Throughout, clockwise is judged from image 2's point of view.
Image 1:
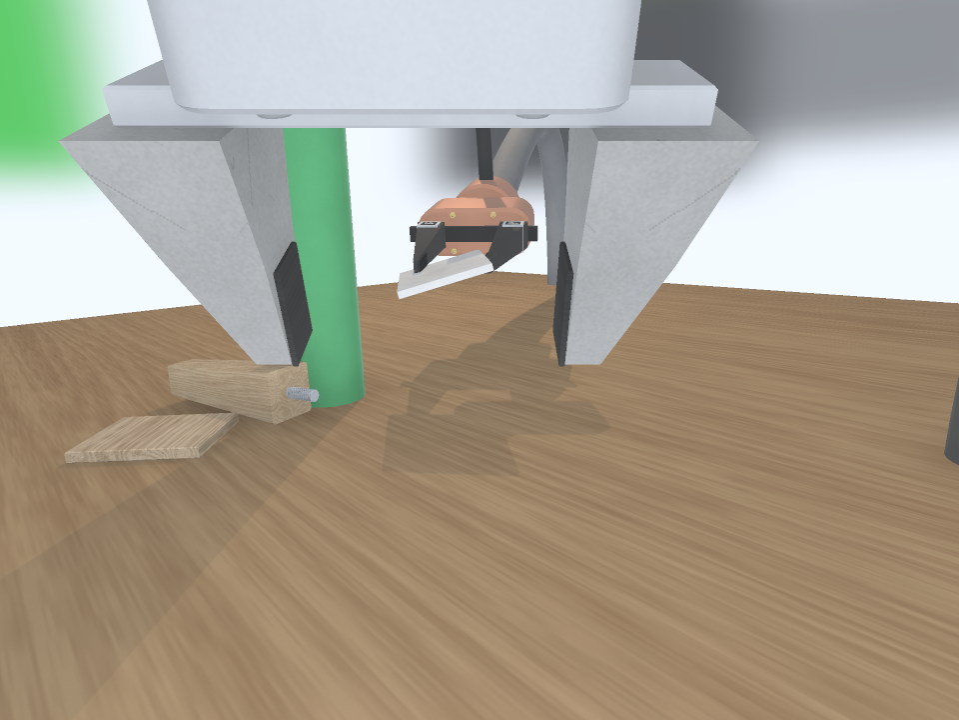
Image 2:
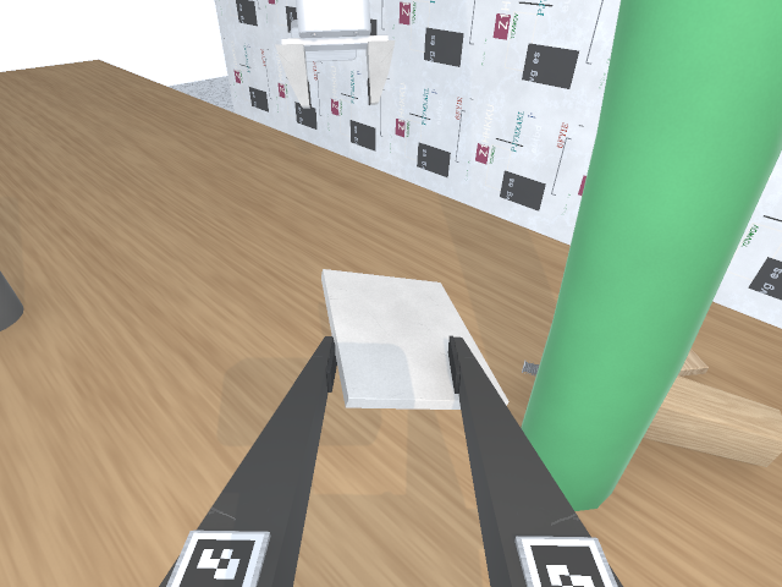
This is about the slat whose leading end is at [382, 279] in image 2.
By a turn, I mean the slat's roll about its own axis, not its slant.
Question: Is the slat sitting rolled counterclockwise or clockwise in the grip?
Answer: Clockwise
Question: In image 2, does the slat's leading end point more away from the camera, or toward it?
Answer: Away
